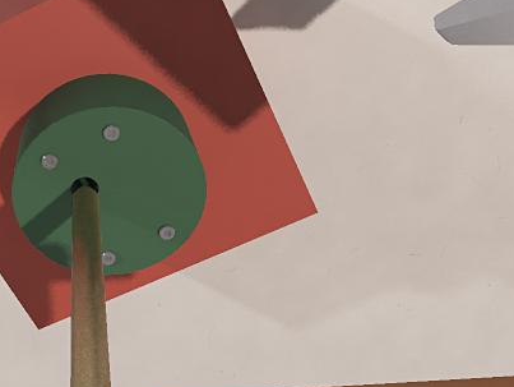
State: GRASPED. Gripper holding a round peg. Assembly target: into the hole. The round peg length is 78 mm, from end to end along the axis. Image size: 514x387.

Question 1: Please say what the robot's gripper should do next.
It's lined up and straight, so guide it straight in.
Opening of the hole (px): (84, 189)
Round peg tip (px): (85, 189)
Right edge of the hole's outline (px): (98, 188)
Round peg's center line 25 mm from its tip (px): (86, 248)
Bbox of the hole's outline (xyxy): [70, 177, 98, 201]

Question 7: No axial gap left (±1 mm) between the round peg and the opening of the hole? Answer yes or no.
Yes
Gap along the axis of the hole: 0.0002 m
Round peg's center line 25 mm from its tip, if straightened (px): (86, 248)
